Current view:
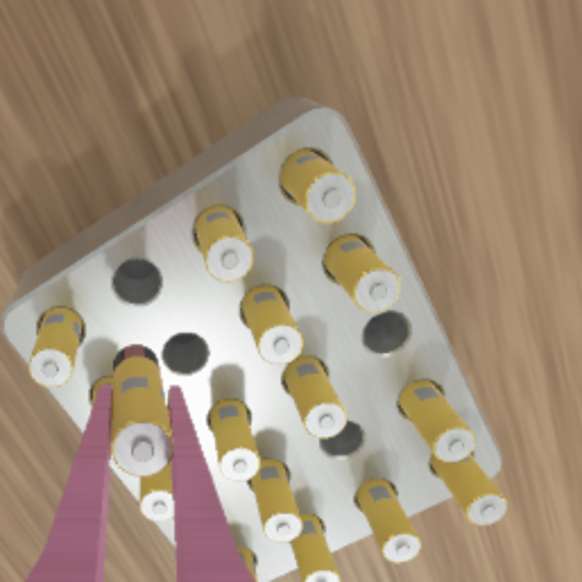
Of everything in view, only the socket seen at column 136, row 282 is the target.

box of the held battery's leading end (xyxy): [113, 344, 158, 387]
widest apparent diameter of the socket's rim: 47 px
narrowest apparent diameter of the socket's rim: 45 px
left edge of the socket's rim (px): (113, 282)
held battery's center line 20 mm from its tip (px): (138, 397)
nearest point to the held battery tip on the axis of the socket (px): (136, 324)
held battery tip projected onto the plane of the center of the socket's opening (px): (136, 319)
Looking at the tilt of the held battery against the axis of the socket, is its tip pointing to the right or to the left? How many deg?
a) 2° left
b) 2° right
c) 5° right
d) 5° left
a
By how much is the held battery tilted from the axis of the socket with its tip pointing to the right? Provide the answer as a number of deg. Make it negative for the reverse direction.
-2
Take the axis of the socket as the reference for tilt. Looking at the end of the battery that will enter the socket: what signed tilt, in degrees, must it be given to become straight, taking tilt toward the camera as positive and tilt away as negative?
7°
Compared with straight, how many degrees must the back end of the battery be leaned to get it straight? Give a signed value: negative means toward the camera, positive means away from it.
+7°
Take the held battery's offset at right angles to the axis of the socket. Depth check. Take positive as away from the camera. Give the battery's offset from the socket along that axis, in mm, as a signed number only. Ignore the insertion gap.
+10
